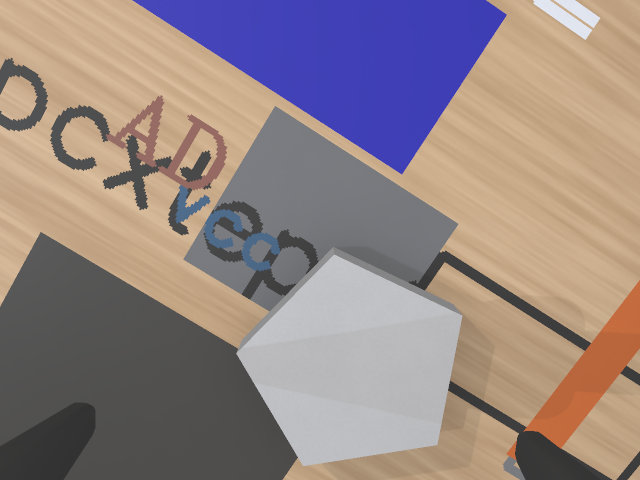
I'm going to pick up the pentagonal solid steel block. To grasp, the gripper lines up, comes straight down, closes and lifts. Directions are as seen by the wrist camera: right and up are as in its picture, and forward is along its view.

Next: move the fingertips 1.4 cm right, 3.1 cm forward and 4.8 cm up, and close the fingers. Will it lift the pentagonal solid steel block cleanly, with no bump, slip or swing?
No
